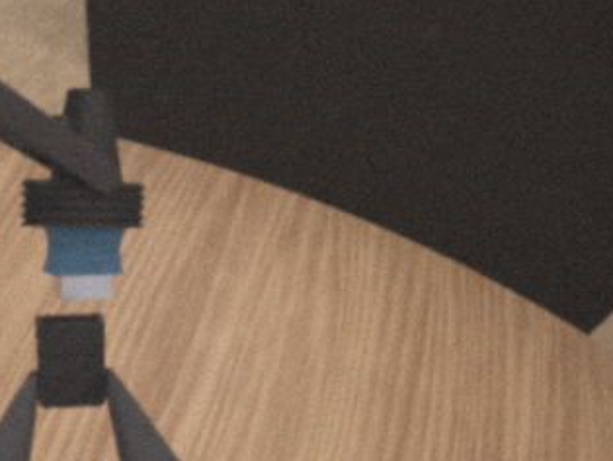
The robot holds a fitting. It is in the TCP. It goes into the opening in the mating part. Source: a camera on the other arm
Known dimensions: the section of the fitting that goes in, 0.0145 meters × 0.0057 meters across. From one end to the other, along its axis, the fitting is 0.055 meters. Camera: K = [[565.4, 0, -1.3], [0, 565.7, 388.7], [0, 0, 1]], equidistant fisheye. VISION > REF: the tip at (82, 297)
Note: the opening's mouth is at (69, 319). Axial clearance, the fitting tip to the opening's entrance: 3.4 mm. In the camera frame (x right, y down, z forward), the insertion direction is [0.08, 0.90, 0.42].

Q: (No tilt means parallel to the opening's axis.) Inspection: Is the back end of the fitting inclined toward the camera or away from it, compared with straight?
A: The back end is inclined 4.0° away from the camera.
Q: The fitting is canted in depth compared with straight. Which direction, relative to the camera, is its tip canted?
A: Toward the camera
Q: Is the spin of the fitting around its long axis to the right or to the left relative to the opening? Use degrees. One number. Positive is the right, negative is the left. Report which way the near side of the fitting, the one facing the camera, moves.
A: 23.9
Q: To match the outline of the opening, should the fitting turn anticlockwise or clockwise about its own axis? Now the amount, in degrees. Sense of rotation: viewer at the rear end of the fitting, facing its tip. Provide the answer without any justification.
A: Clockwise, 23.9°
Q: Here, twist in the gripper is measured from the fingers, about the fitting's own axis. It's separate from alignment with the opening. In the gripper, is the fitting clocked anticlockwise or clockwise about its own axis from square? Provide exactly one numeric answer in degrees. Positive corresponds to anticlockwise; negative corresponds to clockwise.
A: 6.0
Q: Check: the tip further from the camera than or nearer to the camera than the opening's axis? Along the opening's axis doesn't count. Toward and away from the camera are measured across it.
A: Further
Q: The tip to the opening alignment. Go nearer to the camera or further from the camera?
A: Nearer
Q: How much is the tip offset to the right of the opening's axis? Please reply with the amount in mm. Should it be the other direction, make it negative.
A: 3.5
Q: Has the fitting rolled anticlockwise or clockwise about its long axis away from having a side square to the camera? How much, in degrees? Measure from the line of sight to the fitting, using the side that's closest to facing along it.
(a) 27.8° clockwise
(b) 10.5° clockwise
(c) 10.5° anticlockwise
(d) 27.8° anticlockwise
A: d
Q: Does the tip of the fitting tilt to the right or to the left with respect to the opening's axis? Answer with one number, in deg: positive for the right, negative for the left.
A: -4.4
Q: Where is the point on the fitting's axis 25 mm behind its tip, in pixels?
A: (85, 203)
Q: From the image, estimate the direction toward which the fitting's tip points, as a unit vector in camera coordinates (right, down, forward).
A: [-0.01, 0.93, 0.37]
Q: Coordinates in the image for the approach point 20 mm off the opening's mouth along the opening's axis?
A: (66, 242)
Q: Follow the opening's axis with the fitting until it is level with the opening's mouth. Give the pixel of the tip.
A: (82, 309)
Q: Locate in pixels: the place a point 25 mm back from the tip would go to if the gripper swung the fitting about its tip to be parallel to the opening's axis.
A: (78, 204)
